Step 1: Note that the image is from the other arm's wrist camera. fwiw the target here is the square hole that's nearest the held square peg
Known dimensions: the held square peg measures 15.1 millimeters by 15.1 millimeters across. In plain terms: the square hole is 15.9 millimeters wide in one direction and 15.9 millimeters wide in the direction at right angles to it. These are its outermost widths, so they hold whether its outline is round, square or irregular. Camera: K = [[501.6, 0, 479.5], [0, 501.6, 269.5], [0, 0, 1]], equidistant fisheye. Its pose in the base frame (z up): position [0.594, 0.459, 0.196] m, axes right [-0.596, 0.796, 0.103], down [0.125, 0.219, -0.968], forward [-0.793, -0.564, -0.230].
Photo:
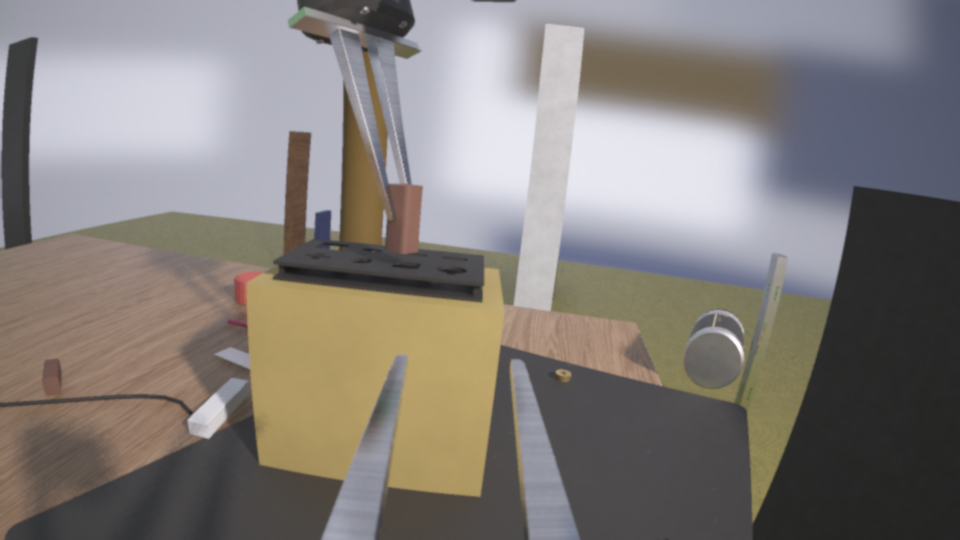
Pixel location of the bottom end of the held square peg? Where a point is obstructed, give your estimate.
(401, 250)

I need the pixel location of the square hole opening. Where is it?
(405, 265)

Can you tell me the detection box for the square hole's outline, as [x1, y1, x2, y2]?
[389, 260, 421, 269]

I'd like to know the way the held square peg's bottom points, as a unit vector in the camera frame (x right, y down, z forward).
[-0.09, 0.97, 0.22]

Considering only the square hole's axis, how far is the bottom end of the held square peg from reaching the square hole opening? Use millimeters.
8 mm

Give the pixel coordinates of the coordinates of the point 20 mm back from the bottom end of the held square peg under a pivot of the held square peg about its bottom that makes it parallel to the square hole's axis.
(404, 215)

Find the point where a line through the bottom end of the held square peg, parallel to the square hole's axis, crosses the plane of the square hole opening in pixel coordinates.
(400, 265)

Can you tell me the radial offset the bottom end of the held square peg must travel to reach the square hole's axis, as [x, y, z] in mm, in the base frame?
[-2.9, 1.5, 0.0]

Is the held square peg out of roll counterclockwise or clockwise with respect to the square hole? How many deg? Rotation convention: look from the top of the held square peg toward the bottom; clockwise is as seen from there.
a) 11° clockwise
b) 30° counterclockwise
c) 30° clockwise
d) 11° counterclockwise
c

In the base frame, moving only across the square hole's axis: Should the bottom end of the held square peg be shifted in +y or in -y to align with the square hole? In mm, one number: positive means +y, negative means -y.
1

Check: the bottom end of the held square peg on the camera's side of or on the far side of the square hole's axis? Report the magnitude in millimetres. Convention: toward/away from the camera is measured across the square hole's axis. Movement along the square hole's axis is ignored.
Hard to tell from this view: probably between 7 mm to the camera's side and 3 mm to the far side. I'd look again from closer, or from another side.

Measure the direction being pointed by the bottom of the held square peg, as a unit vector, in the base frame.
[0.00, 0.01, -1.00]

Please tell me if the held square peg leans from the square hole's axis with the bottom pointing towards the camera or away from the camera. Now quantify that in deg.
1° towards
